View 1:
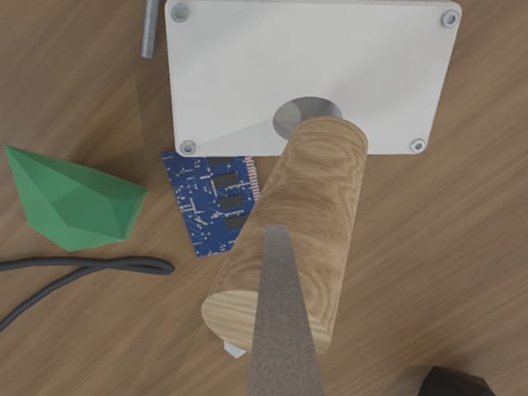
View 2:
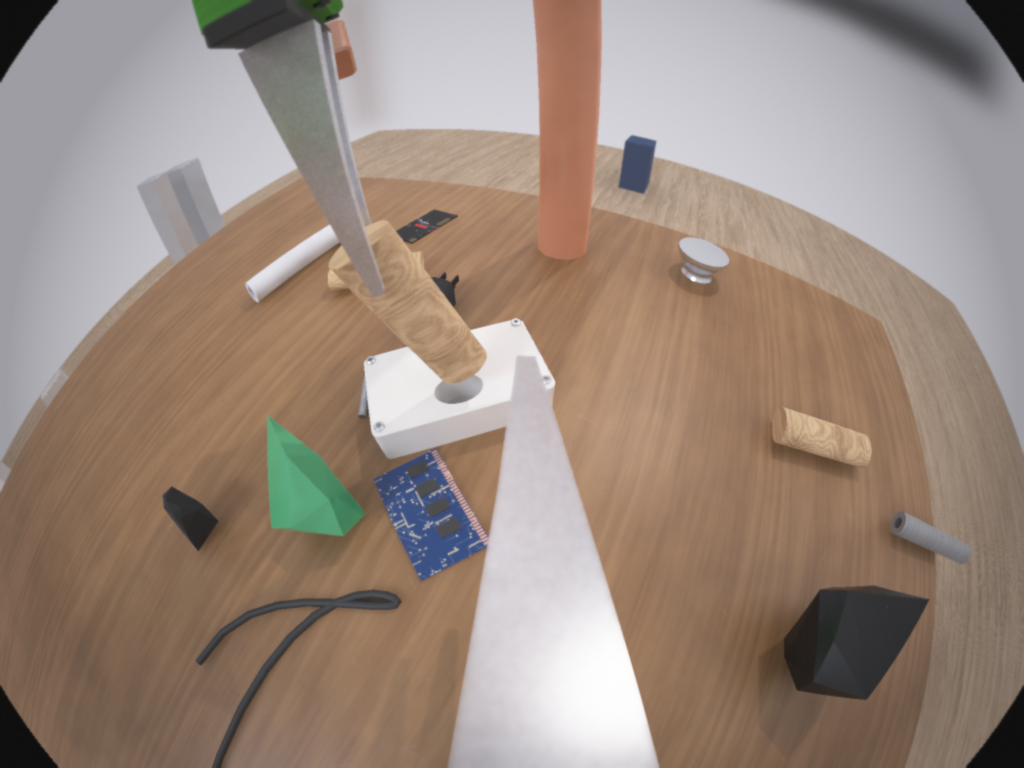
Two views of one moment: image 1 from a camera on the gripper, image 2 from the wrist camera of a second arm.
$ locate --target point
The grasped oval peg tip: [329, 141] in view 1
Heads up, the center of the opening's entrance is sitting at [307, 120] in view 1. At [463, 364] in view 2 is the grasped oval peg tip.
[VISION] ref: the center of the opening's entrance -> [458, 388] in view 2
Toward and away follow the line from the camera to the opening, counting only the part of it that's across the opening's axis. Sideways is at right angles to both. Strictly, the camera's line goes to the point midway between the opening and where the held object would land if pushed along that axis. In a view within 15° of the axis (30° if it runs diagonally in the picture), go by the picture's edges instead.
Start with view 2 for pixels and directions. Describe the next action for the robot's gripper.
Tilt the grasped oval peg's tail end 21 degrees right and 4 degrees away from the camera, pivoting on its leading end. Shift the grasped oval peg 0.50 cm left. Then slide it straight in.
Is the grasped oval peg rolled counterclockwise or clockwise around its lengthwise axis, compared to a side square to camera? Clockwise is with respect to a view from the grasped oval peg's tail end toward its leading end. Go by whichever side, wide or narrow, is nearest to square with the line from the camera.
Clockwise
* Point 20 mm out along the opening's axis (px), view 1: [317, 141]
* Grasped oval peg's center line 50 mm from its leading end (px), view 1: [303, 214]
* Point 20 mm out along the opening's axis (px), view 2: [454, 366]
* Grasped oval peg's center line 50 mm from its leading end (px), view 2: [415, 310]
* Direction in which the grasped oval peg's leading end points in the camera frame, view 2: [0.35, 0.46, 0.81]
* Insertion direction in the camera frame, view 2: [0.01, 0.62, 0.78]
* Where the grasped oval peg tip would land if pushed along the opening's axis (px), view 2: [466, 386]
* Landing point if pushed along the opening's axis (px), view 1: [319, 120]
